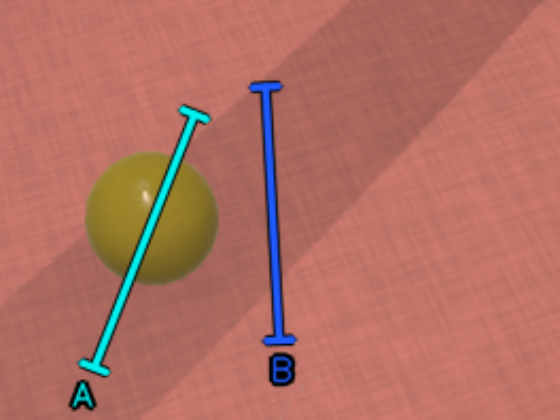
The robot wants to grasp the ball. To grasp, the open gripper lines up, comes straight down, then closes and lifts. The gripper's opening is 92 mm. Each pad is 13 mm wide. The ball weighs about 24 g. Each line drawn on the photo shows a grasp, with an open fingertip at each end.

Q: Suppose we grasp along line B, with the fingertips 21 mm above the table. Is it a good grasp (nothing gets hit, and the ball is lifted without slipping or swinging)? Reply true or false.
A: false
